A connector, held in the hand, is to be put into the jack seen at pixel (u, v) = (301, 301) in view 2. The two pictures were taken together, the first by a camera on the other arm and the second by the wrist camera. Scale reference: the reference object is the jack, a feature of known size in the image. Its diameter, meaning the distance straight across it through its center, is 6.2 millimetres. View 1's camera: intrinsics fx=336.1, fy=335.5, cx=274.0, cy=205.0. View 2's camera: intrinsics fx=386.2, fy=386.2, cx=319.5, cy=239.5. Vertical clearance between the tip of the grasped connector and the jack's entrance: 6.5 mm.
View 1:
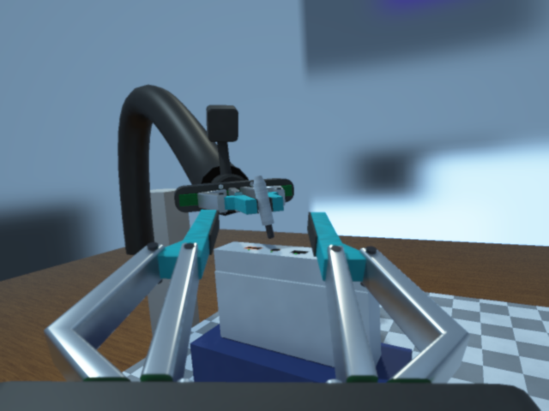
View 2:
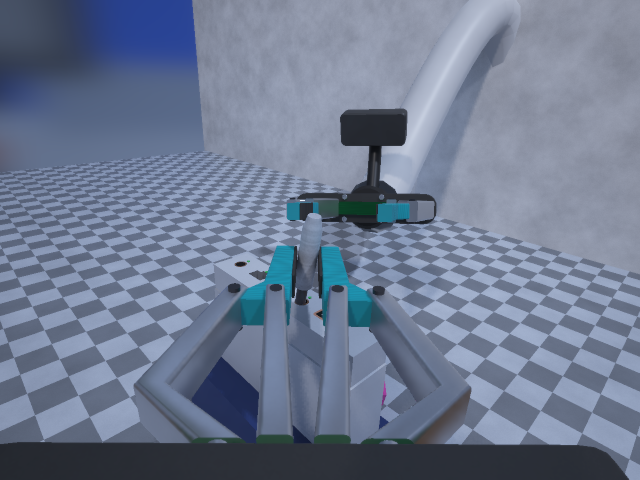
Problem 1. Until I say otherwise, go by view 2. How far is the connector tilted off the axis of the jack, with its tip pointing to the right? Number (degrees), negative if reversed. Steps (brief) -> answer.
Tip at (300, 302)
30 mm back along its center line: (308, 251)
If it were straight, that would be at (300, 248)
The difference has a component of 7.8 px to the right
At about 2.12 px/mm, that's 7.8 / 2.12 = 3.7 mm
Its top leans asin(3.7 / 30) = 7° that way, so its tip points to the left
Answer: -7
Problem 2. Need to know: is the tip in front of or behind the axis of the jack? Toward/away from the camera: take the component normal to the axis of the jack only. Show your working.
View 2: tip at (300, 302), jack at (301, 301)
View 1: tip at (271, 238), jack at (275, 249)
Let g be the gap along the axis, d the offset away from view 2's camera, and s the offset to the right in view 2
s ≈ -0.8 mm
In view 2 it looks -0.6 mm out along the axis: 0.85 g + 0.53 d = -0.6
In view 1 it looks 9.2 mm out along the axis: 0.97 g - 0.24 d - 0.07 s = 9.2
Solving: g = 6.5 mm, d = -11.6 mm
Answer: in front
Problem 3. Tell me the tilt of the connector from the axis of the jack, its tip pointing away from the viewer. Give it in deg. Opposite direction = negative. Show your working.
Tip at (300, 302)
30 mm back along its center line: (308, 251)
If it were straight, that would be at (300, 248)
The difference has a component of 2.5 px toward the viewer
At about 0.87 px/mm, that's 2.5 / 0.87 = 2.9 mm
Its top leans asin(2.9 / 30) = 6° that way, so its tip points away from the viewer
Answer: 6
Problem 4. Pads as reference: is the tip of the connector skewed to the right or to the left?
left
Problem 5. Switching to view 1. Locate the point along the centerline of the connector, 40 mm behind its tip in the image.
(260, 187)
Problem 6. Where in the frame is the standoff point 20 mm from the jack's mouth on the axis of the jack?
(273, 223)
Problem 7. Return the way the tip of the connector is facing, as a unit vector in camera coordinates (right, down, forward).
[0.21, 0.97, 0.07]
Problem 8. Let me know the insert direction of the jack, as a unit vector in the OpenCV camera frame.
[0.07, 0.99, 0.12]
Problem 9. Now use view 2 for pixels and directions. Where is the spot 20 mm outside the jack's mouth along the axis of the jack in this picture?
(302, 268)
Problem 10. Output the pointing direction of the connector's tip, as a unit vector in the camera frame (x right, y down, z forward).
[-0.16, 0.87, 0.46]
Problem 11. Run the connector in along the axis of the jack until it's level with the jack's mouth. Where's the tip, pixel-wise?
(299, 313)
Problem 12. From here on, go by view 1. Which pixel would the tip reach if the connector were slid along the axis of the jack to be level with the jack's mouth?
(271, 246)
